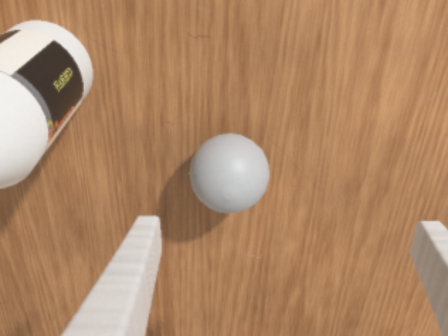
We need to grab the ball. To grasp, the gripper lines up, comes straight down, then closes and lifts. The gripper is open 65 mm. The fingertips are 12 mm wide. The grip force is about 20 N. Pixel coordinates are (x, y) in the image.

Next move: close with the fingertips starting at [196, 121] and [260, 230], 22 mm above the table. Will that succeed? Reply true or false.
true
